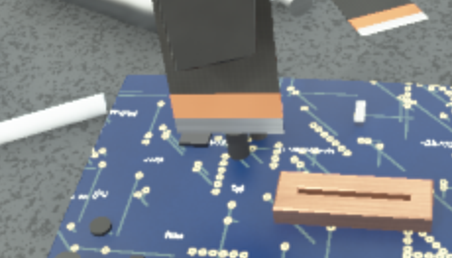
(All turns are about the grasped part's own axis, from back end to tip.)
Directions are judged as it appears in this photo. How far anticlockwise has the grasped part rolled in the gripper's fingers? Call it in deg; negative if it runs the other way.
-22
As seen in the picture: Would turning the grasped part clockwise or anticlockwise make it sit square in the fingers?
Anticlockwise
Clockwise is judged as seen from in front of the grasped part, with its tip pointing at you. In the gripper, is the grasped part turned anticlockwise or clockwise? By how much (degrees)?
Anticlockwise, 22 degrees
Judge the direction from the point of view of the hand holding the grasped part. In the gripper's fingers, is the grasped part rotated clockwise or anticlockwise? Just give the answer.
Clockwise
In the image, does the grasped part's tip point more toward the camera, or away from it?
Away
